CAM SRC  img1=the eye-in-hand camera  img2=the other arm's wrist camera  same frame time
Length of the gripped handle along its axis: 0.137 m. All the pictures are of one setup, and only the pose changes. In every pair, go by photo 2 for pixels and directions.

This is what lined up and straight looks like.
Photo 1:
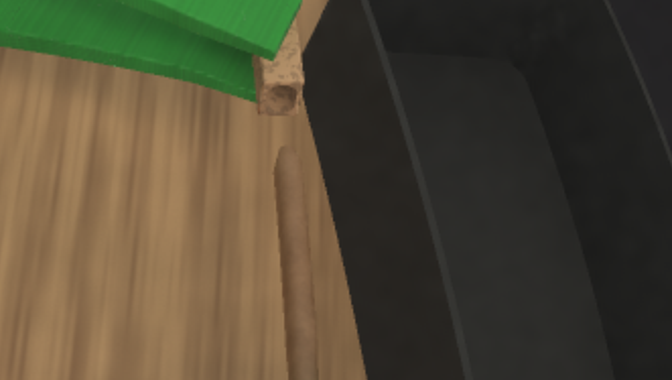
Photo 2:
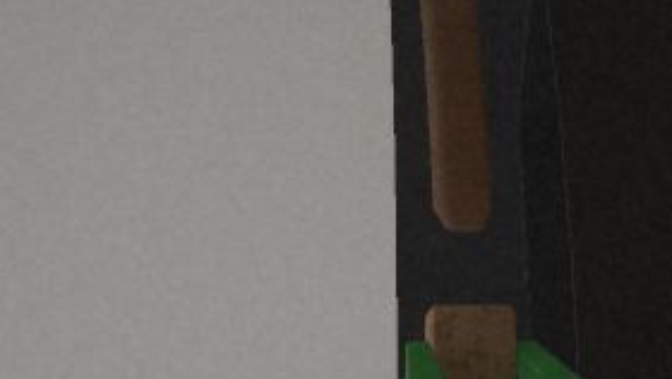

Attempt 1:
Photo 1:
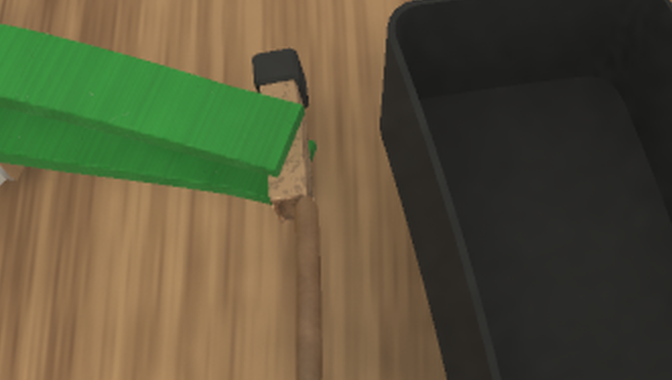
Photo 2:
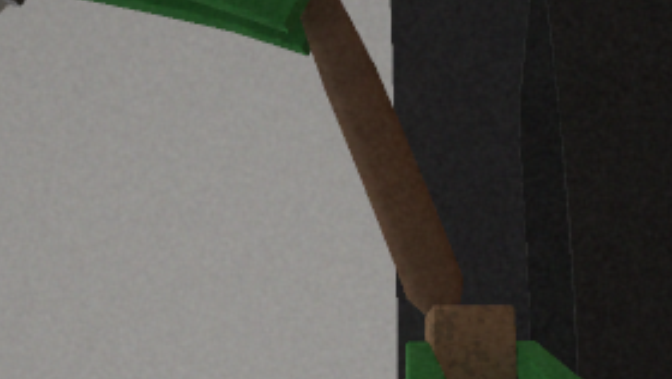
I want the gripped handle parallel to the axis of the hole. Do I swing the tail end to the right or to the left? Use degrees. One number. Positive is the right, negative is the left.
+19
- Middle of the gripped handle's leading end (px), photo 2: (443, 309)
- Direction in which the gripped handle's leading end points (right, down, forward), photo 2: [0.33, 0.93, -0.15]

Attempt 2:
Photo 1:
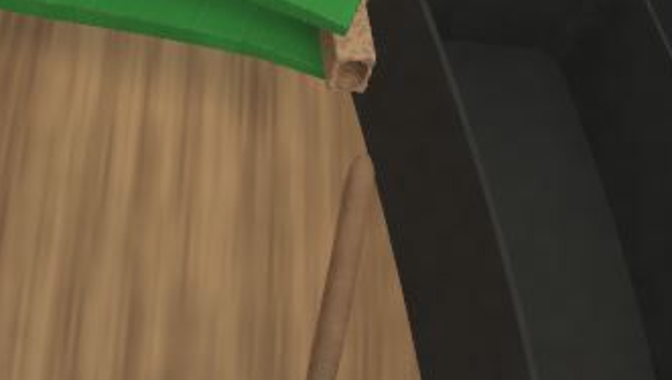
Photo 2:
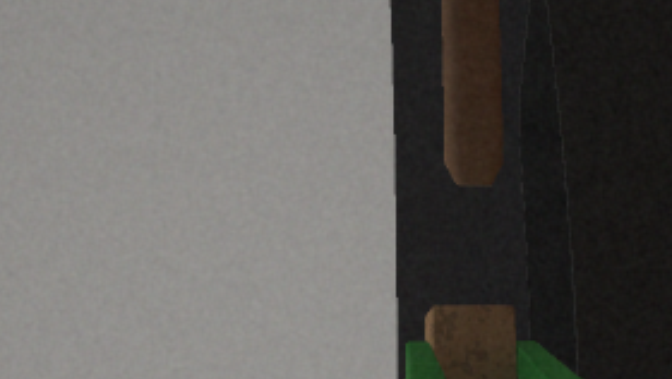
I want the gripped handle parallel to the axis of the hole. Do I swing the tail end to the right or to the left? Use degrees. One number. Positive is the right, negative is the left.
-3
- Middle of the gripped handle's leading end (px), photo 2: (474, 185)
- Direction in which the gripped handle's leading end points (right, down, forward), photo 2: [0.01, 0.99, 0.11]

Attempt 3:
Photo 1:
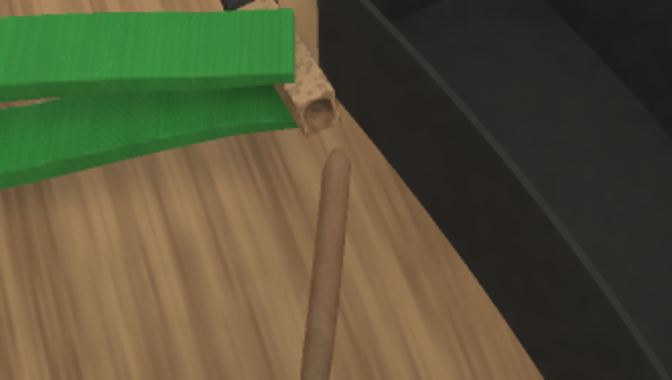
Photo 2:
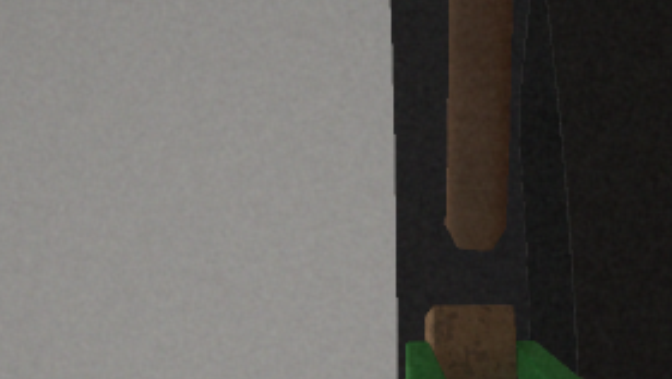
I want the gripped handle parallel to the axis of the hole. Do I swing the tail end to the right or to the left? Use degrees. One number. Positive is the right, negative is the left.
-5
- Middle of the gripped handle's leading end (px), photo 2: (474, 247)
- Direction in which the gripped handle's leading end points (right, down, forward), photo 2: [0.02, 0.93, 0.37]
